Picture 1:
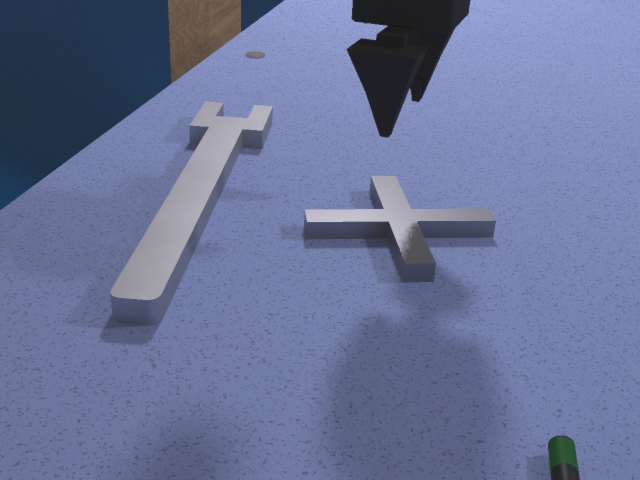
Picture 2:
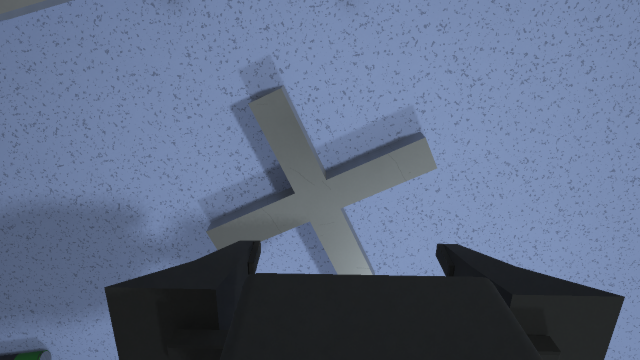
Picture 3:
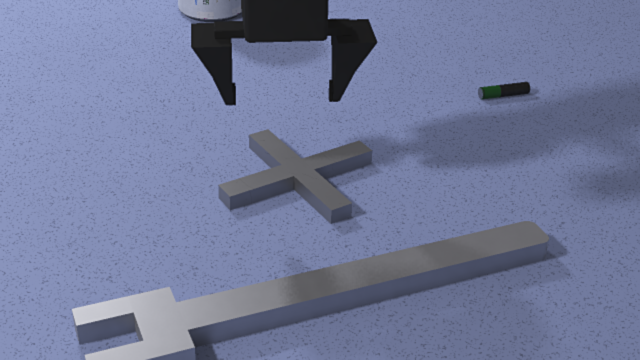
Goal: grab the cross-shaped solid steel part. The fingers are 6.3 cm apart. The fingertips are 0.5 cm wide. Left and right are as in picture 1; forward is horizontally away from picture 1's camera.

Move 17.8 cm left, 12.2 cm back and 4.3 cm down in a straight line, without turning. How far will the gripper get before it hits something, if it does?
All the way
